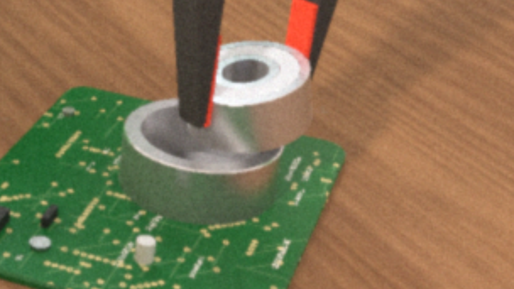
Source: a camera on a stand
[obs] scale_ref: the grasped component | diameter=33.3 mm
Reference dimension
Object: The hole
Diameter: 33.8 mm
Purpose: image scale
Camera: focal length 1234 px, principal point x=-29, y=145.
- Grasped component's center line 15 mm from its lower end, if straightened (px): x=257, y=68
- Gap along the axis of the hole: 0.0039 m
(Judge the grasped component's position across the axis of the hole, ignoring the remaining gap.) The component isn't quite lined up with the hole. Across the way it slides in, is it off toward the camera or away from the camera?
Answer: away
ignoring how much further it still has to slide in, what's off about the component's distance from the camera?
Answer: it's too far
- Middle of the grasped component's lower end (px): x=249, y=118
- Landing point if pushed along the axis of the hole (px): x=247, y=131
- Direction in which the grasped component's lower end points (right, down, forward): [0.19, 0.83, 0.52]
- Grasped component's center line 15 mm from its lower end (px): x=245, y=71
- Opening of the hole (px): x=203, y=132
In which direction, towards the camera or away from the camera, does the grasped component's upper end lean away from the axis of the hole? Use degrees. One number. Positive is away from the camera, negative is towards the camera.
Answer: -7
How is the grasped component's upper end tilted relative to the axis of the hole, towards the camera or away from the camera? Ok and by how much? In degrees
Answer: Towards, 7°
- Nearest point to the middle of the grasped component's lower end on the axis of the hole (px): x=204, y=120
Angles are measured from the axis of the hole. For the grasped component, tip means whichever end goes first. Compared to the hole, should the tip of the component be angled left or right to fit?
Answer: Left.
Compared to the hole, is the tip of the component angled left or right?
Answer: Right.
